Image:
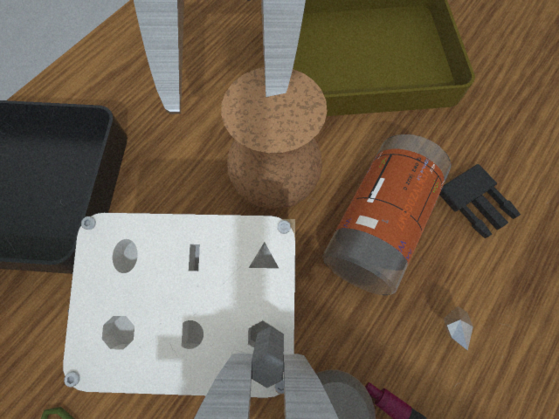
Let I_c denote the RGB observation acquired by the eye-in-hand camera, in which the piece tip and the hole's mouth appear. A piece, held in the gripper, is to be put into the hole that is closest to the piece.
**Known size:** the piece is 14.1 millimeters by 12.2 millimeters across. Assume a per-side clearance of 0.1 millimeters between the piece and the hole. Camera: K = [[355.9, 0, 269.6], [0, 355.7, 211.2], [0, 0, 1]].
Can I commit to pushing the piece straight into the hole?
No. Tilt the piece's rear end 12° up in the image, pivoting on its tip. Shift the piece 4.0 mm left and 1.3 mm up in the image. Then slide it straight in.
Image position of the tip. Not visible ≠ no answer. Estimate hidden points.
(270, 340)
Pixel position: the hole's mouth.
(262, 336)
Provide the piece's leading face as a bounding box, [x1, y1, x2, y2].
[258, 327, 282, 353]
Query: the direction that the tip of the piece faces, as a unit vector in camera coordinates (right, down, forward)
[0.05, -0.05, 1.00]
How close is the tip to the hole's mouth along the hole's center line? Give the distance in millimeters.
Unclear when looking along the axis: probably 0 to 12 mm. A look from the side would settle it.
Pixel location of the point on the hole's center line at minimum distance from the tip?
(261, 337)
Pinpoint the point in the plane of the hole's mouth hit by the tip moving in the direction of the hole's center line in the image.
(270, 339)
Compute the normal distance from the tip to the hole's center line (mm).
4.2
